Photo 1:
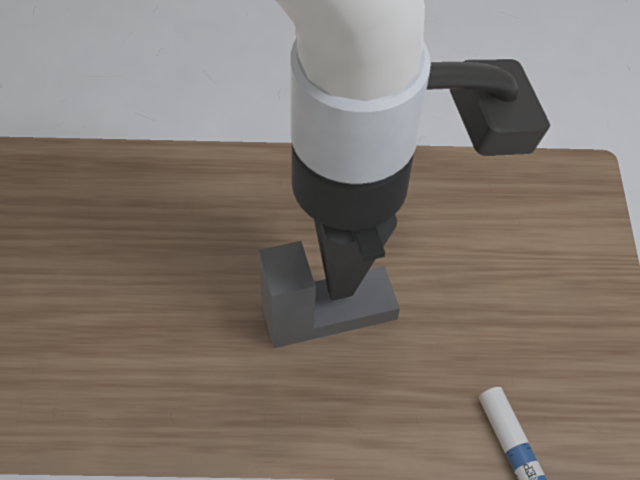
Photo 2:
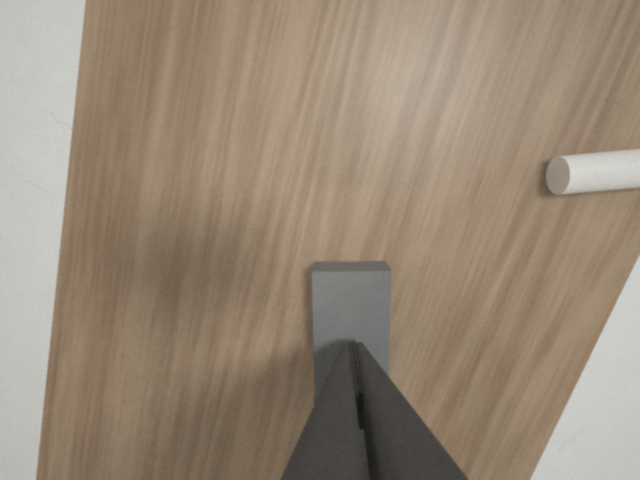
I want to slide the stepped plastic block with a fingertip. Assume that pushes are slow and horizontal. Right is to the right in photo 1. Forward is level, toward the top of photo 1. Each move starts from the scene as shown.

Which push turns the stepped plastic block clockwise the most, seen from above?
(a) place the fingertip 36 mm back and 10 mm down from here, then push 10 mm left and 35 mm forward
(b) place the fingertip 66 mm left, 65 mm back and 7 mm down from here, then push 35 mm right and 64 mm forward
(b)
